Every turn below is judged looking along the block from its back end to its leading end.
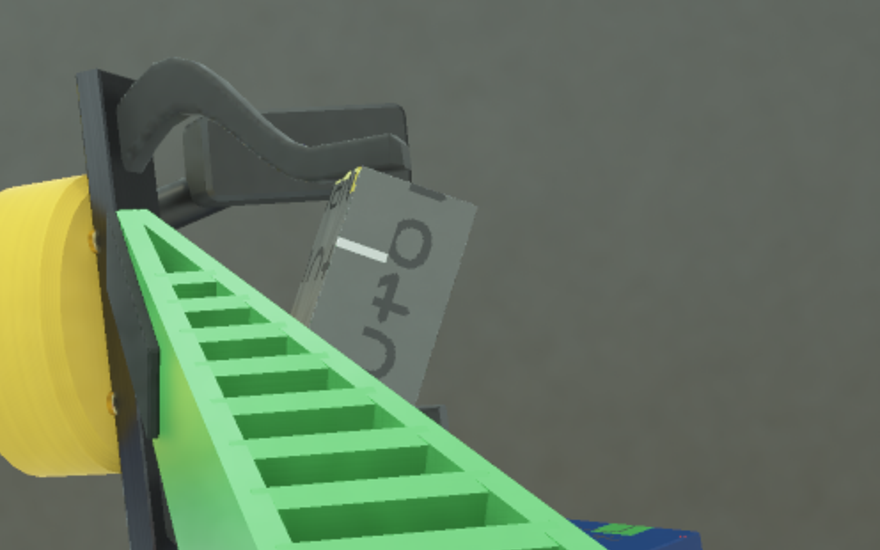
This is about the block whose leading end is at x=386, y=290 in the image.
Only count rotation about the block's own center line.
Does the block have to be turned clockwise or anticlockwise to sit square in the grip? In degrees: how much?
clockwise, 26 degrees
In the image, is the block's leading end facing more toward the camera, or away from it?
toward
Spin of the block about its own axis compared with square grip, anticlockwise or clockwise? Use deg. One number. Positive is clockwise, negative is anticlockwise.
-26
